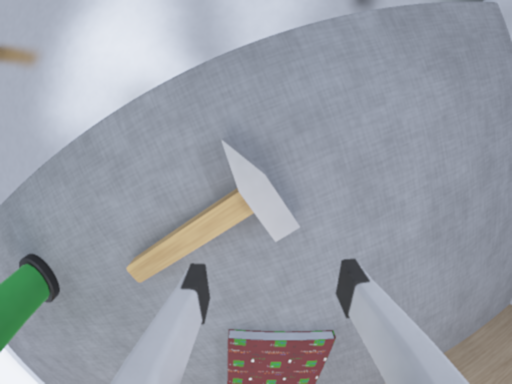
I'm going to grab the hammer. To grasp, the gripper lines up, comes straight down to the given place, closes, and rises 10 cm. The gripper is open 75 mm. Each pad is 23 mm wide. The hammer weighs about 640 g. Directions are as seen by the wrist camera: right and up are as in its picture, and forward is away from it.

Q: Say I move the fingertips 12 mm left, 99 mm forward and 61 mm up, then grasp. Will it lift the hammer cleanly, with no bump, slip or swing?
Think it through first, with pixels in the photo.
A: Open fingertips: (214, 181) and (294, 180)
Their height above the table: 26 mm
Way in: clear.
The fingers overlap it by 3 mm from their tips.
Width at the pads: 41 mm
Once gripped, the pads press on it about 5° from head-on.
Weight: about 640 g
Center of mass: (254, 199), 22 mm horizontally from the middle of where it's gripped
The pads can hold that.
Answer: Yes
